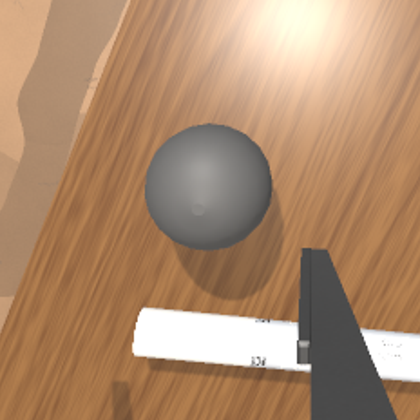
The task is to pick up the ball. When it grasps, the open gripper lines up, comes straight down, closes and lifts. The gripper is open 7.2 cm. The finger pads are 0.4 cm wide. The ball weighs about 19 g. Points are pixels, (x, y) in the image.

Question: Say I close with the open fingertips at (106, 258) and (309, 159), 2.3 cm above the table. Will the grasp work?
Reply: Yes
